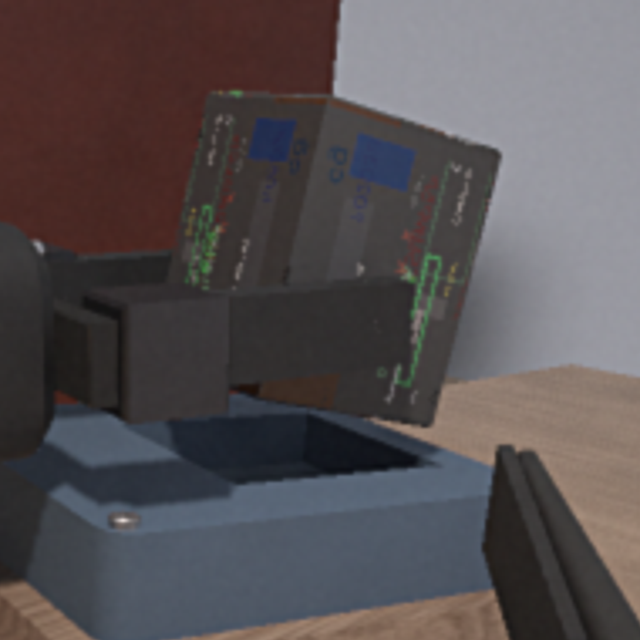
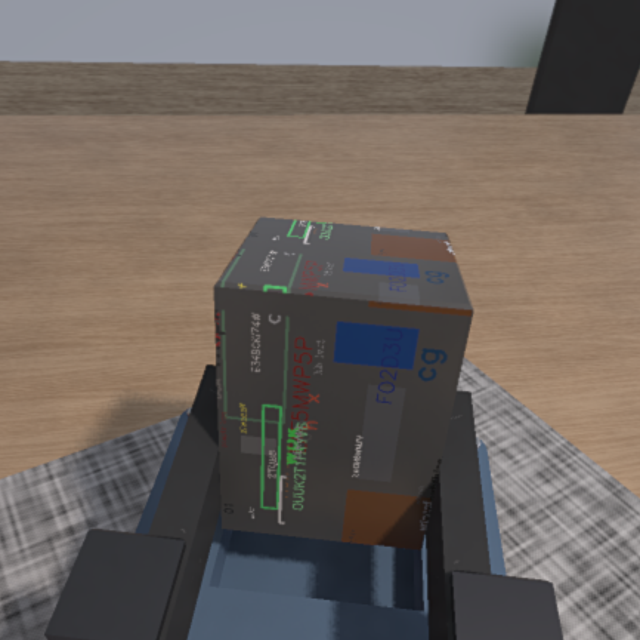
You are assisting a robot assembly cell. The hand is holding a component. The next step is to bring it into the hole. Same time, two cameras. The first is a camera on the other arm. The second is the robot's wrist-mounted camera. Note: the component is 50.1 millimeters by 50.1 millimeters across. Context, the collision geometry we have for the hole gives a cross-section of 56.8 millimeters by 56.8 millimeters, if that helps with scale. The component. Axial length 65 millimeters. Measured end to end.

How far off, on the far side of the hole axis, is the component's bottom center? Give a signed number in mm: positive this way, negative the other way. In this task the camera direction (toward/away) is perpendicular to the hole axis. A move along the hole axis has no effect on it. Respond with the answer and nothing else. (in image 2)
2.1
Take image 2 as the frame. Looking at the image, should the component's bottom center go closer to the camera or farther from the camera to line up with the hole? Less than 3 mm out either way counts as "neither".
neither
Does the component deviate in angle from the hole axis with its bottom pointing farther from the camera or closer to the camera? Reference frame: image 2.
Closer
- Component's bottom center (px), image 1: [287, 393]
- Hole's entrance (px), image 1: [276, 444]
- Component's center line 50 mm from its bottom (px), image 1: [336, 185]
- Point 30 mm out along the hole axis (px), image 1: [286, 321]
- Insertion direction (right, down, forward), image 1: [-0.06, 0.96, 0.26]
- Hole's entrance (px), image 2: [325, 511]
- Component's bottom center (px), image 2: [328, 478]
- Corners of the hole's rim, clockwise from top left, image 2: [248, 433], [418, 451], [424, 611], [208, 586]
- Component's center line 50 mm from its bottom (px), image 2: [342, 315]
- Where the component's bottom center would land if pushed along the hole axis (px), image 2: [325, 505]
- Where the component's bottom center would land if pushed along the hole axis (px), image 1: [283, 443]
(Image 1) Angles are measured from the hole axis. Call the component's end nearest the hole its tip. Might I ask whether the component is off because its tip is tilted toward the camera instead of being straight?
Yes
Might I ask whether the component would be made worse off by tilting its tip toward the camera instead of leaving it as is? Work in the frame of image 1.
Yes
